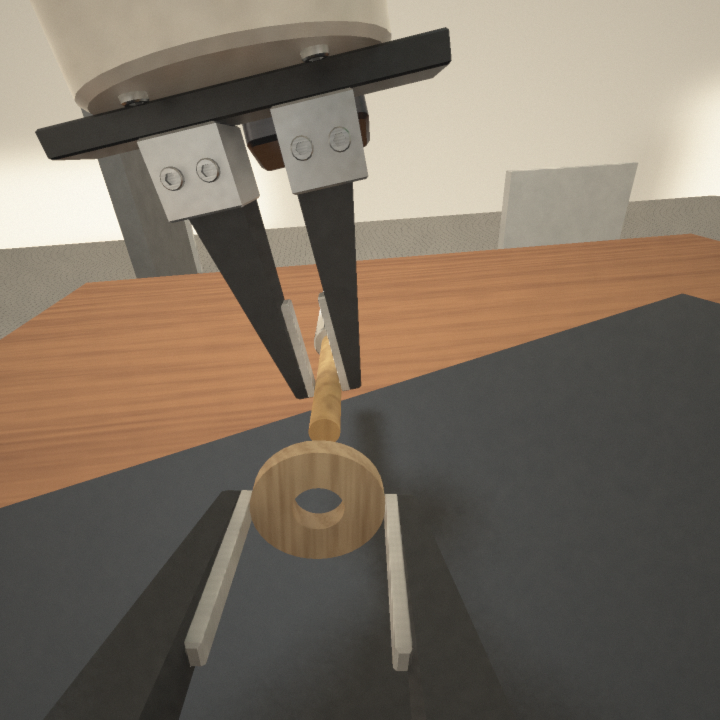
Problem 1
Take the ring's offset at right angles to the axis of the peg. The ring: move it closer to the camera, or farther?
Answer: Closer
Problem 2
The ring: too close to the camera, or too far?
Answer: Too far
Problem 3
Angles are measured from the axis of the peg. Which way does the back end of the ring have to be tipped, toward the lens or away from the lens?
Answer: Away from the lens
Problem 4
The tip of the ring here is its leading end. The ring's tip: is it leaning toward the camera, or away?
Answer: away
